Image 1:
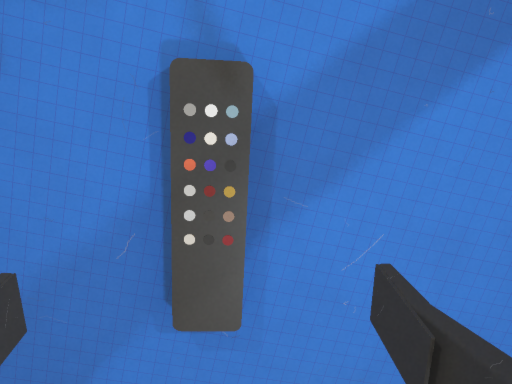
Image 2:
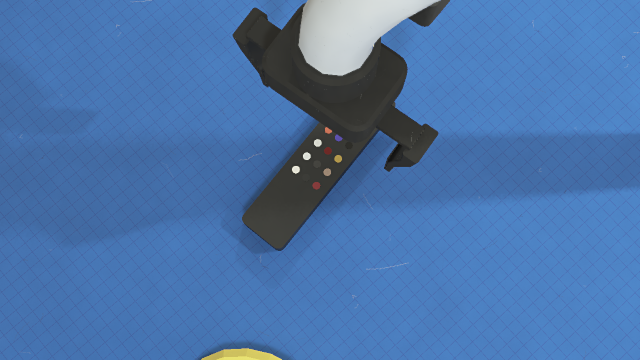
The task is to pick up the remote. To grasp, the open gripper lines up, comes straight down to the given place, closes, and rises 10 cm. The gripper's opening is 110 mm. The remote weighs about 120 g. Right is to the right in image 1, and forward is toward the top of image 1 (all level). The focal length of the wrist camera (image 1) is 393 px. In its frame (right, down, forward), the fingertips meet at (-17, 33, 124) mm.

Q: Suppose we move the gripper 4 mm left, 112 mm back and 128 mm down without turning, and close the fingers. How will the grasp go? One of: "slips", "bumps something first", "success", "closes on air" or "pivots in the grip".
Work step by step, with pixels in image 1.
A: Open fingertips: (136, 340) and (292, 334)
Their height above the table: 10 mm
Way in: clear.
Between the pads: nothing. They close 1 mm to the side of it.
Answer: closes on air

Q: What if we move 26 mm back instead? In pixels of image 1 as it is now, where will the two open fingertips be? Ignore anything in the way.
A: (36, 373) and (365, 360)

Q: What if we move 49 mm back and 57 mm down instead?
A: (99, 325) and (324, 318)

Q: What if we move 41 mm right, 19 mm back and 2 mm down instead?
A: (163, 345) and (482, 333)

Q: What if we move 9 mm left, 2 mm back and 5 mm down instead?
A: (2, 299) and (340, 289)

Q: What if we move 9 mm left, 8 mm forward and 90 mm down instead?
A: (90, 193) and (300, 190)
